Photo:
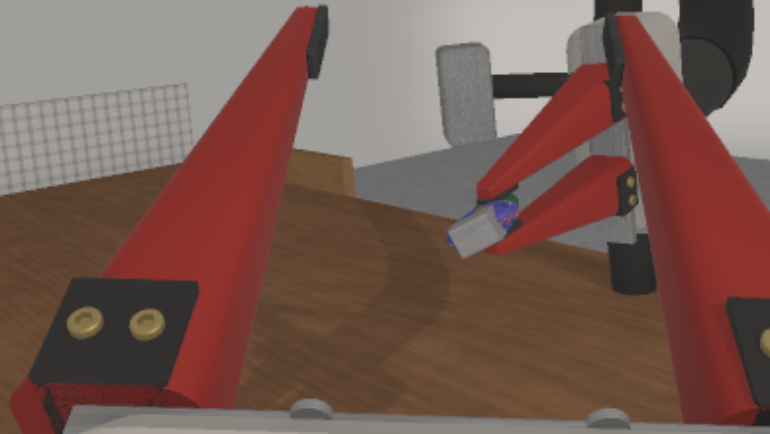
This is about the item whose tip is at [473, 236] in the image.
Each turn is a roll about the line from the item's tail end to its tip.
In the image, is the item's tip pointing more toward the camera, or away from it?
toward
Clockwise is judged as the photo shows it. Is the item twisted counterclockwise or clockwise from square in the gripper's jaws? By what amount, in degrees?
counterclockwise, 25 deg
